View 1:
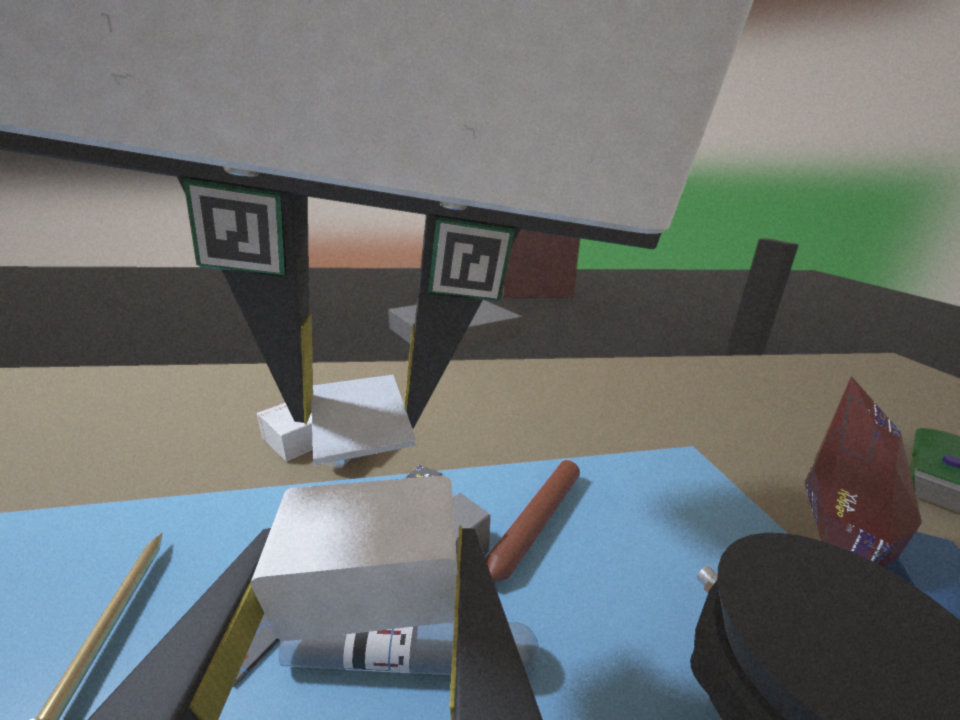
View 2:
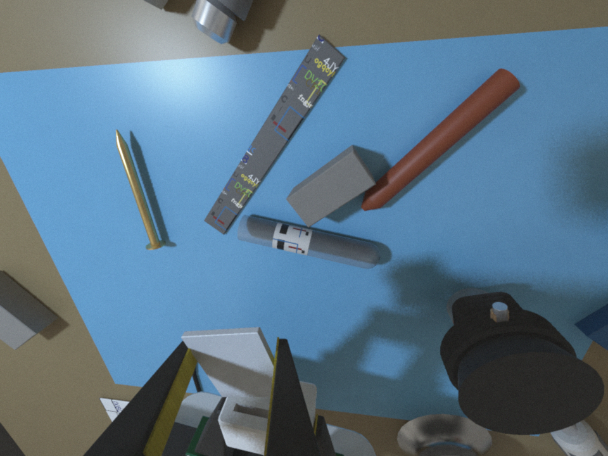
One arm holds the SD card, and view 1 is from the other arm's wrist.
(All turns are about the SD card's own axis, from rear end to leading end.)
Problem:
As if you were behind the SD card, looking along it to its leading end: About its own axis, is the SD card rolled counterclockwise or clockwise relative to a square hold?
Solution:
Clockwise
